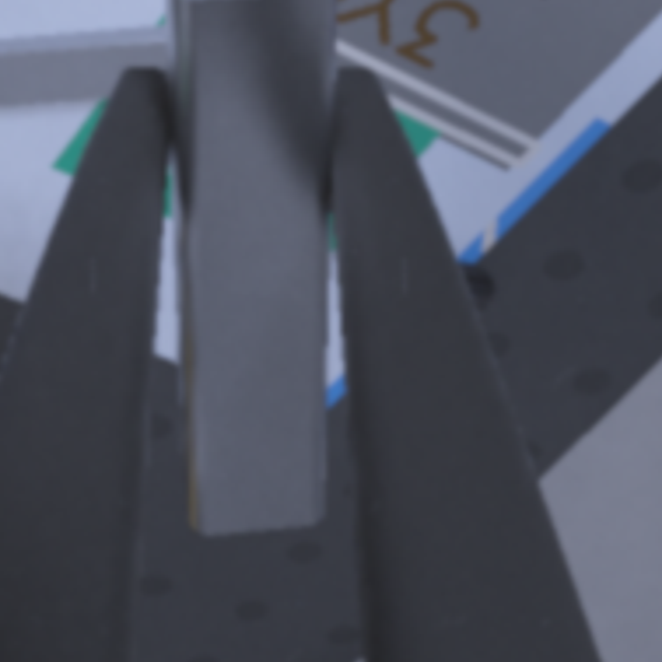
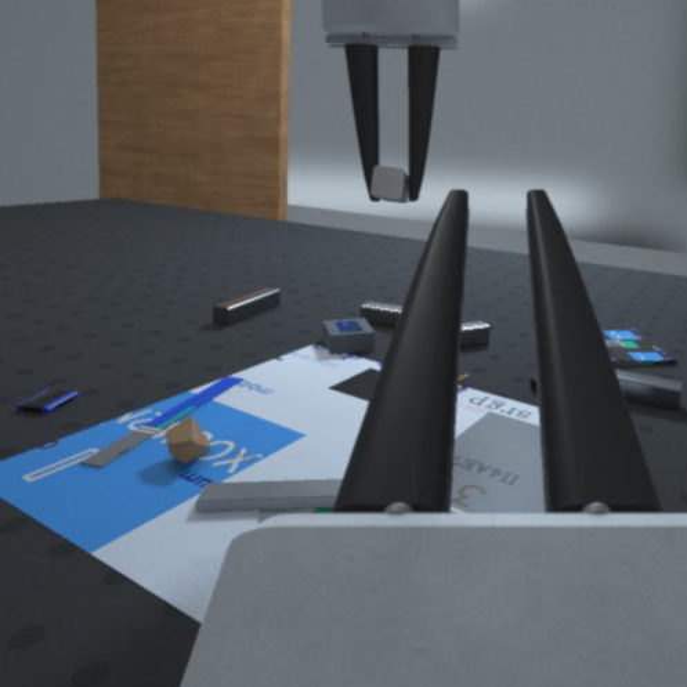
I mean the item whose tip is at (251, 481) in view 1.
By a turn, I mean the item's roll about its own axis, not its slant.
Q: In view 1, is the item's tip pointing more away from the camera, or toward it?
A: Away
